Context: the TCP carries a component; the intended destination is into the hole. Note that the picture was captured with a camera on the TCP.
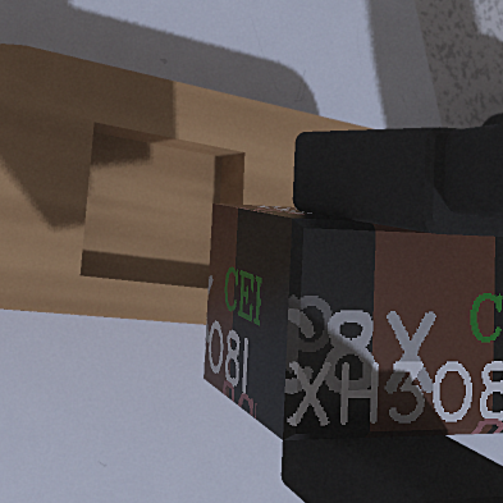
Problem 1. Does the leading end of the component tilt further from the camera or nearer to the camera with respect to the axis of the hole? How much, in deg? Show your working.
Leading end at (306, 290)
20 mm back along its center line: (401, 324)
If it were straight, that would be at (441, 292)
The difference has a component of 36.6 px nearer to the camera
At about 7.02 px/mm, that's 36.6 / 7.02 = 5.2 mm
Its rear end leans asin(5.2 / 20) = 15° that way, so its leading end points further from the camera
So: 15° further

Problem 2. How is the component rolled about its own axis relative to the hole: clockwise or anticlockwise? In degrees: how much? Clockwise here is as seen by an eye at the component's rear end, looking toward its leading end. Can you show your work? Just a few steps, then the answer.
Across its leading end, its midline runs from (303, 368) to (309, 214)
Matched to the hole, that would run from (297, 368) to (315, 214)
So it's rolled about 5° anticlockwise
So: 5° anticlockwise

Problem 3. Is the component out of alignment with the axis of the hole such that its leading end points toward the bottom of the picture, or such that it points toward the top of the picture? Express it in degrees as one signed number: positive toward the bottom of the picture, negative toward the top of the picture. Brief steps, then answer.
Leading end at (306, 290)
20 mm back along its center line: (401, 324)
If it were straight, that would be at (441, 292)
The difference has a component of 28.2 px toward the bottom of the picture
At about 10.55 px/mm, that's 28.2 / 10.55 = 2.7 mm
Its rear end leans asin(2.7 / 20) = 8° that way, so its leading end points toward the top of the picture
So: -8

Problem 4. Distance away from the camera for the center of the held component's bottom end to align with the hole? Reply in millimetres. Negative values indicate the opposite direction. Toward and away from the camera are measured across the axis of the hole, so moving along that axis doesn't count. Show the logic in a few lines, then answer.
Leading end at (306, 290), hole at (168, 209)
Gap along the axis ≈ 35.8 mm
Pushed straight in, it lands at (152, 288)
Its miss has a component of 21.6 px nearer to the camera
Scale that way ≈ 5.34 px/mm
Offset = 21.6 / 5.34 = 4.0 mm
So: 4.0

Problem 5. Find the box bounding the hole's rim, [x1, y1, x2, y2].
[80, 122, 244, 292]

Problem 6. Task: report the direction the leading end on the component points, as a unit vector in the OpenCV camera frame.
[-0.27, 0.08, 0.96]

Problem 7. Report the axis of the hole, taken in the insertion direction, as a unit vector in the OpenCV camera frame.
[-0.51, 0.21, 0.84]

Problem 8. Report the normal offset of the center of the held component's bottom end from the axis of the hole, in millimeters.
12.8
